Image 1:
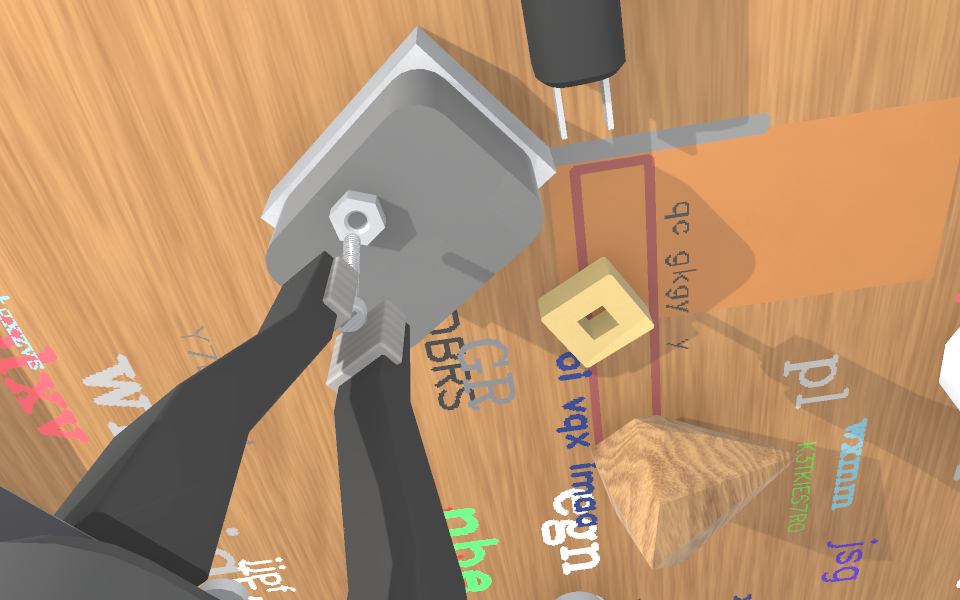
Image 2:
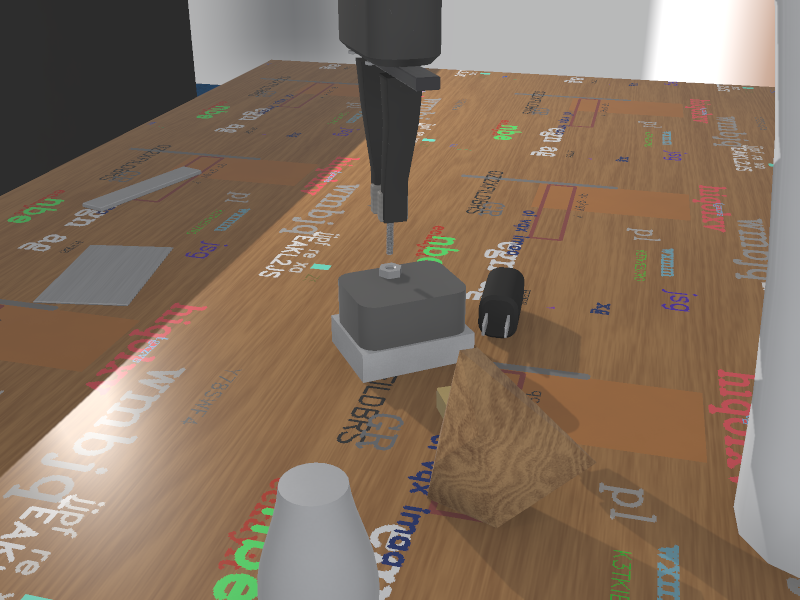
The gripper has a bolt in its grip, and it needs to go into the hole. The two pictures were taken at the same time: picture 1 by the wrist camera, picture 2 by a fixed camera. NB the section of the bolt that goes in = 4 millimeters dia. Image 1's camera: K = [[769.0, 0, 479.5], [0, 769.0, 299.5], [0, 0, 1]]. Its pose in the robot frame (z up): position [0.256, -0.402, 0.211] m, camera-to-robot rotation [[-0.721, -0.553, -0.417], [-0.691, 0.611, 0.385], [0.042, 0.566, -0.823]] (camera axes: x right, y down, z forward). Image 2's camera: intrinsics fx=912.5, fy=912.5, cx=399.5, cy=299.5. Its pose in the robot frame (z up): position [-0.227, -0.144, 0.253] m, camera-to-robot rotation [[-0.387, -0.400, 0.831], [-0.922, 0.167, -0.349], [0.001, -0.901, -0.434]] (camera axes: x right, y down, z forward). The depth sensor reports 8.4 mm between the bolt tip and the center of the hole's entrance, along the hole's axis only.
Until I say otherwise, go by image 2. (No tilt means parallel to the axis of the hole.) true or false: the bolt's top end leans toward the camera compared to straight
true
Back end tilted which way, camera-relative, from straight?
Toward the camera.
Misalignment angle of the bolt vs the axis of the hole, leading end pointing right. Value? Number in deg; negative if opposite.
-1
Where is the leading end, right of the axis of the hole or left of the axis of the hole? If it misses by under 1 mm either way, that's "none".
none
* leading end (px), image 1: x=352, y=239
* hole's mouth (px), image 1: x=357, y=222
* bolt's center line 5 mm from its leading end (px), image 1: x=351, y=252
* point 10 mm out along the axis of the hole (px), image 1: x=353, y=243
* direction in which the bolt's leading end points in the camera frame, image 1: [-0.10, -0.62, 0.78]
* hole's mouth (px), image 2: x=390, y=267
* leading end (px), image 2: x=389, y=253
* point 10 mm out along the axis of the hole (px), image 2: x=390, y=250
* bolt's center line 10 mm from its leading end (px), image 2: x=389, y=237
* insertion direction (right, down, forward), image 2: [0.00, 0.90, 0.43]
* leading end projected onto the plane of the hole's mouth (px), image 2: x=389, y=267
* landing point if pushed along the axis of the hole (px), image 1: x=355, y=222
